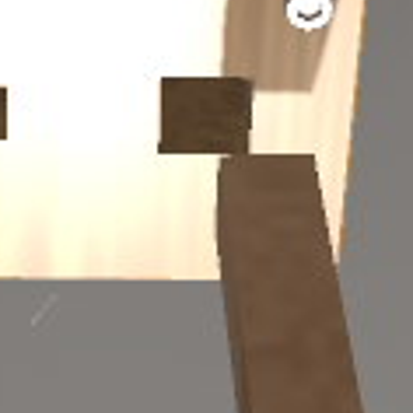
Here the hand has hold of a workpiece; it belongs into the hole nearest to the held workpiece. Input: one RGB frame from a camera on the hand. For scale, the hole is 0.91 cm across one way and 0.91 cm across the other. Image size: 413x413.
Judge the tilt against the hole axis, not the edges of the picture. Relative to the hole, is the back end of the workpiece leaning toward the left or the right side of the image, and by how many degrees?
Toward the right side, 3 degrees
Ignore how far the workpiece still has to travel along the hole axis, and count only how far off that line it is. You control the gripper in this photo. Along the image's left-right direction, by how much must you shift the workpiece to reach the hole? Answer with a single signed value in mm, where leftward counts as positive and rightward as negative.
+5.1 mm
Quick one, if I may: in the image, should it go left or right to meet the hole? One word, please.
left
